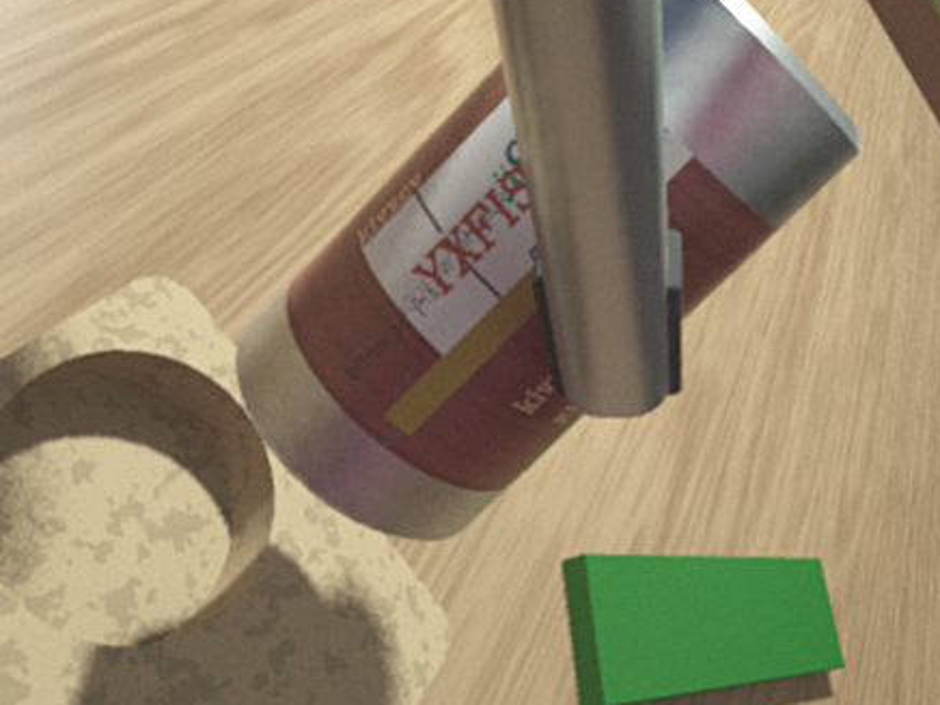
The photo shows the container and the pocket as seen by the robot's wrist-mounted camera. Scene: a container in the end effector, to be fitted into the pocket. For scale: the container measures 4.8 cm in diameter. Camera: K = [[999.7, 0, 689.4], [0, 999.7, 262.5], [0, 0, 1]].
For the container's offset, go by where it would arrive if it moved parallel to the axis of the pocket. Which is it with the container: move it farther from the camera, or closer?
Move it closer to the camera, 12.2 mm.
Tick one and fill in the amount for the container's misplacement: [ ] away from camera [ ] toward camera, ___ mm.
Away from camera, 12.2 mm
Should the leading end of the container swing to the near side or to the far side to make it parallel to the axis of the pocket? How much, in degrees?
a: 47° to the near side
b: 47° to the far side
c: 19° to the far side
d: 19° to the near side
c
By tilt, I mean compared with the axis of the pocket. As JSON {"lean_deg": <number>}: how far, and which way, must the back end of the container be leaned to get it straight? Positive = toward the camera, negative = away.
{"lean_deg": 19}
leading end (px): (357, 430)
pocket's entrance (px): (141, 489)
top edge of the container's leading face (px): (268, 334)
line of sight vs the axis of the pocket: 31°
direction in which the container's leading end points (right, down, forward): [-0.71, 0.68, 0.16]
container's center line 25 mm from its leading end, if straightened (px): (461, 382)
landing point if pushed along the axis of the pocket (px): (217, 495)
